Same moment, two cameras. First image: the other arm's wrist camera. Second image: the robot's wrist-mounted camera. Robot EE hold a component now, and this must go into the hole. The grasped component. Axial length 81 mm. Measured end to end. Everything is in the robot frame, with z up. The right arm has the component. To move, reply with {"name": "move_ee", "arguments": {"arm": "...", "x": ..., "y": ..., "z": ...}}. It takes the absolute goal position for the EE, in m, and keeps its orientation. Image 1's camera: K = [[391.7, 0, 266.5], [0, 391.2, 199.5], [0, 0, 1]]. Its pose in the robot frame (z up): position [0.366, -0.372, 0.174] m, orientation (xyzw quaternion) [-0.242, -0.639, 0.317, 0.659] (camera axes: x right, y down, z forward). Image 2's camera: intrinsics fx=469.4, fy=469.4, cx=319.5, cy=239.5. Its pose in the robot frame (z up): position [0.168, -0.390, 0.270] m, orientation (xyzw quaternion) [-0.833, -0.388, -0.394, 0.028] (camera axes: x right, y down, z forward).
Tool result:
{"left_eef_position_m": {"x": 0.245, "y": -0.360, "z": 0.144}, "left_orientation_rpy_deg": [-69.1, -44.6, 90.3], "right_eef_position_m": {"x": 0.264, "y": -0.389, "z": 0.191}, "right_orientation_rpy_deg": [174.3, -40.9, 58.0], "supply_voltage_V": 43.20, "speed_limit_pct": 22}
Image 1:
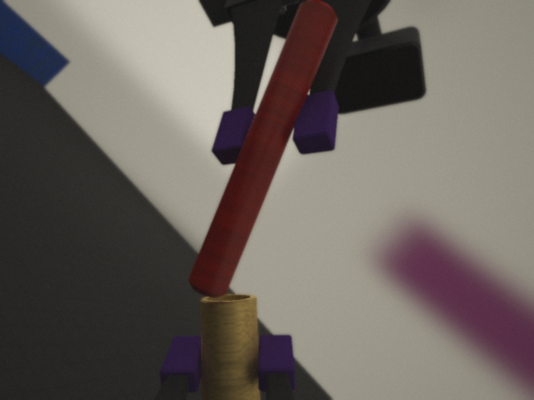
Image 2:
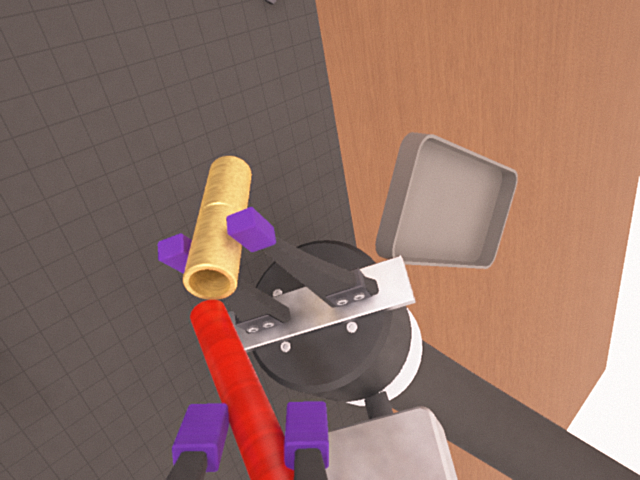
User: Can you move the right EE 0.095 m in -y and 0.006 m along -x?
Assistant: {"name": "move_ee", "arguments": {"arm": "right", "x": 0.258, "y": -0.484, "z": 0.191}}

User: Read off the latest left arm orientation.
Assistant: [-69.1, -44.6, 90.3]
